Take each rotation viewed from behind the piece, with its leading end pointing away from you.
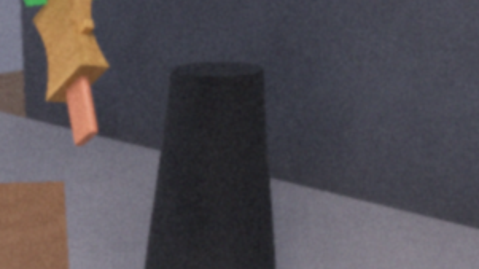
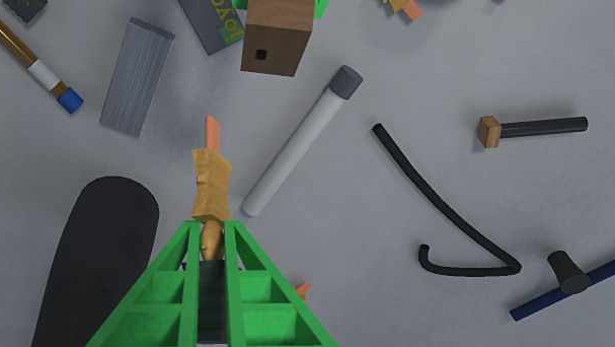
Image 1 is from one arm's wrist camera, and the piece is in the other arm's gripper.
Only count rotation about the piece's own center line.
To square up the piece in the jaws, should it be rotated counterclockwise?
No
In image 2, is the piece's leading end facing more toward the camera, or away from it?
Away
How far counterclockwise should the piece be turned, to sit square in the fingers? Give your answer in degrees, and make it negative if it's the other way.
-23
